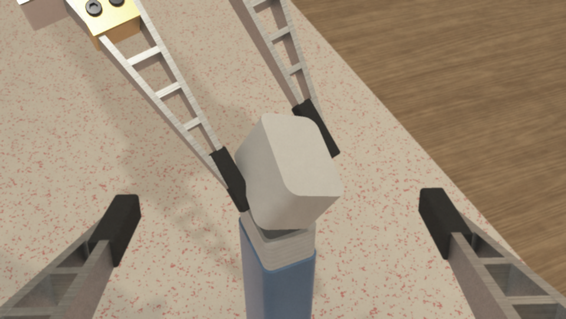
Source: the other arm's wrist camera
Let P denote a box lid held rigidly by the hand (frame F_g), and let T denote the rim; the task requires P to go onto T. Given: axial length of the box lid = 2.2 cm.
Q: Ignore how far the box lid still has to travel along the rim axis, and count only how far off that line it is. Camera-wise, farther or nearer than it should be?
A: Nearer
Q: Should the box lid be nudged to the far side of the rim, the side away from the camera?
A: Yes
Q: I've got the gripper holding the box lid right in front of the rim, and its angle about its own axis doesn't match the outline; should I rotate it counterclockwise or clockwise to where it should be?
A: Rotate it 2° counterclockwise.
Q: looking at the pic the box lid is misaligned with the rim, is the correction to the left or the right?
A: to the right
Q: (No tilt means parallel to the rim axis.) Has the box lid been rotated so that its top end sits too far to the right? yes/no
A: yes
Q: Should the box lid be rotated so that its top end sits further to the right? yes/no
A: no
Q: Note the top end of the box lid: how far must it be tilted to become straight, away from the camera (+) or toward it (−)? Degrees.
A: 5°
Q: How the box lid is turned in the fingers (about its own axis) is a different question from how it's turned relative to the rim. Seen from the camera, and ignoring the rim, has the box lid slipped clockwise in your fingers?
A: Yes
